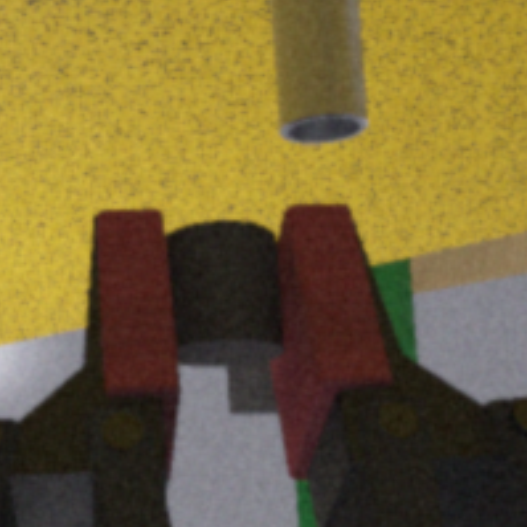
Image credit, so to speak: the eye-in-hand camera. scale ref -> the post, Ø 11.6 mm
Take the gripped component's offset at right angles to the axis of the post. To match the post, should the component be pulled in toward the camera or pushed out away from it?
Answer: Pulled in
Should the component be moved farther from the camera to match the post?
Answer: No
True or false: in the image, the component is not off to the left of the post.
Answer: False
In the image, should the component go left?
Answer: No
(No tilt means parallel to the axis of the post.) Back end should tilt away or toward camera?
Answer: away
